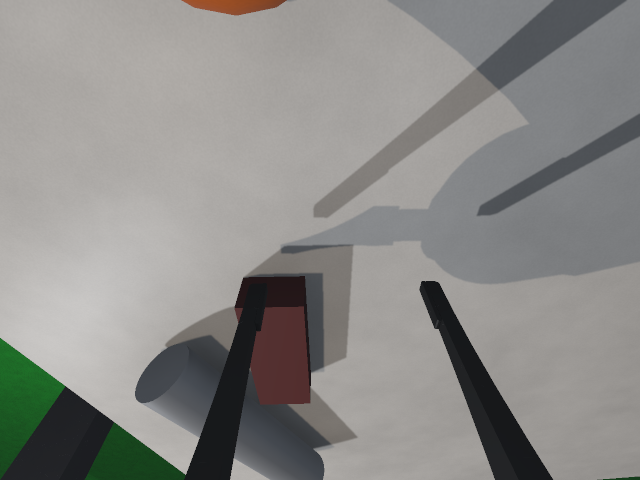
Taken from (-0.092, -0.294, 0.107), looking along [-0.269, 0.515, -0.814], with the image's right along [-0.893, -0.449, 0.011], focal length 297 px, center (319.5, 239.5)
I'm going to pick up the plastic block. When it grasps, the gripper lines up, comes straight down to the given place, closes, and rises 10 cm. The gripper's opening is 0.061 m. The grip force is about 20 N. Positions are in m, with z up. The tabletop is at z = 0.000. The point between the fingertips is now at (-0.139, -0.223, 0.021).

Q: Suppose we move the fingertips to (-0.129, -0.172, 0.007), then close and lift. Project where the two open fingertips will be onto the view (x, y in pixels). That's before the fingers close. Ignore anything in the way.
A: (217, 325) and (335, 323)

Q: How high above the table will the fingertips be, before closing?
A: 0.007 m

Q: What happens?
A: It's held firmly, and lifts cleanly.
